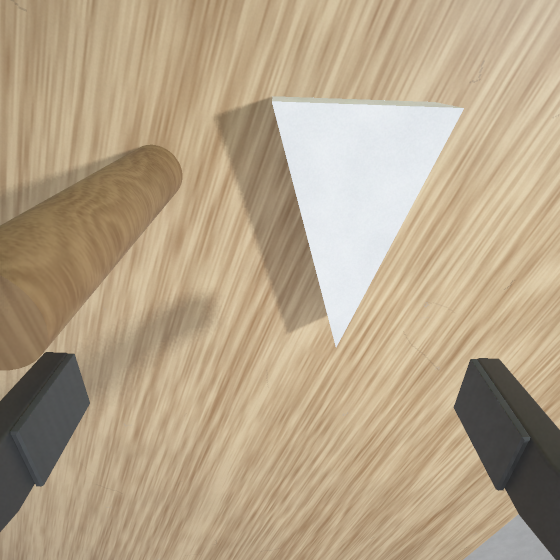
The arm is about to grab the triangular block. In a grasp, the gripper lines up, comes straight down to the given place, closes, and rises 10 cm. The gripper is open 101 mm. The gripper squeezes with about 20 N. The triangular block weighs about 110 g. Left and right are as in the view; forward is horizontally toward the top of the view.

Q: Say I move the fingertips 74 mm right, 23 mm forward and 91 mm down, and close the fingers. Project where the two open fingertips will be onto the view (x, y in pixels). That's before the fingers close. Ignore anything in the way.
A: [326, 194] and [549, 199]

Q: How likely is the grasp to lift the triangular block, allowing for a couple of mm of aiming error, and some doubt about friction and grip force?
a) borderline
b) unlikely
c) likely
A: b

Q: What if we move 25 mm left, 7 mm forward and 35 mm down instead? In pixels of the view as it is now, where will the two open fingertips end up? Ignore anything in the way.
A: [50, 290] and [348, 295]

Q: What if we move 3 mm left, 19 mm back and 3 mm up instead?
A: [83, 434] and [437, 438]

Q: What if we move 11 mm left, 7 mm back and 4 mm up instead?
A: [44, 408] and [421, 413]
